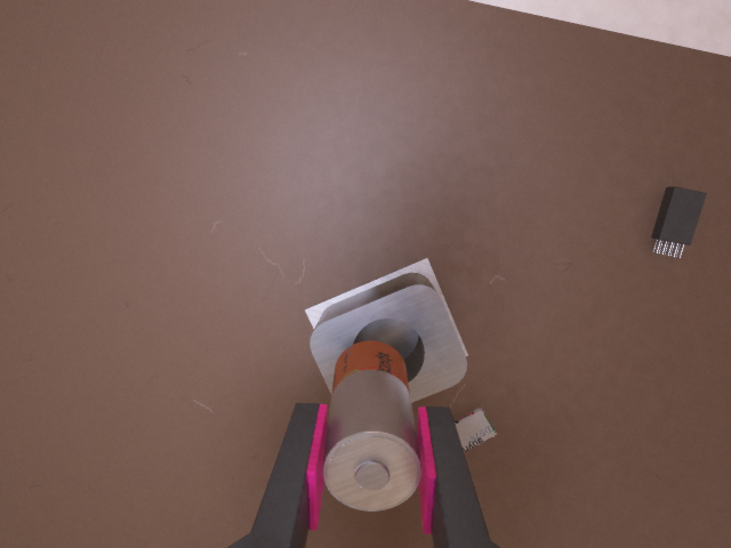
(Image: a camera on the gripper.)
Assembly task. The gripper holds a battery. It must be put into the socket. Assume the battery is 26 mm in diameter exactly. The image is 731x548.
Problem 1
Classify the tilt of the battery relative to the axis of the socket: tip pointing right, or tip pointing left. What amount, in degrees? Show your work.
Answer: Tip at (370, 372)
50 mm back along its center line: (372, 473)
If it were straight, that would be at (367, 444)
The difference has a component of 4.2 px right
At about 3.87 px/mm, that's 4.2 / 3.87 = 1.1 mm
Its back end leans asin(1.1 / 50) = 1° that way, so its tip points left
=> 1° left
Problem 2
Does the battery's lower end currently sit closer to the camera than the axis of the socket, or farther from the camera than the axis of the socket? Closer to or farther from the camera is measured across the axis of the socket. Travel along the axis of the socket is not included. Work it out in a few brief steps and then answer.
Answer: Tip at (370, 372), socket at (388, 353)
Gap along the axis ≈ 12.7 mm
Pushed straight in, it lands at (370, 360)
Its miss has a component of 6.4 px farther from the camera
Scale that way ≈ 2.47 px/mm
Offset = 6.4 / 2.47 = 2.6 mm
=> Farther
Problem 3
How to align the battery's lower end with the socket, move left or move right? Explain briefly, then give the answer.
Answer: Tip at (370, 372), socket at (388, 353)
Gap along the axis ≈ 12.7 mm
Pushed straight in, it lands at (370, 360)
Its miss has a component of 17.4 px left
Scale that way ≈ 2.58 px/mm
Offset = 17.4 / 2.58 = 6.7 mm
=> Right
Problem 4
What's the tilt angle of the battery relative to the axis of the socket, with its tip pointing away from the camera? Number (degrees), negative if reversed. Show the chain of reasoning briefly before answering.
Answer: If it were straight, the battery would be seen about 21° from end-on
It's seen about 31° from end-on
Its back end leans 31 - 21 = 10° farther from the camera, so its tip points closer to the camera
=> -10
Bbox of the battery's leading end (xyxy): [334, 340, 406, 403]
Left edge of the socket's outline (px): (351, 354)
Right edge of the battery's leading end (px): (406, 371)
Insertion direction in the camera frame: [0.02, -0.16, 0.99]
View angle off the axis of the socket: 19°
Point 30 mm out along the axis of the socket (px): (390, 384)
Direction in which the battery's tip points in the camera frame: [0.00, -0.33, 0.94]
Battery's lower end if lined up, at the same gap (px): (388, 365)
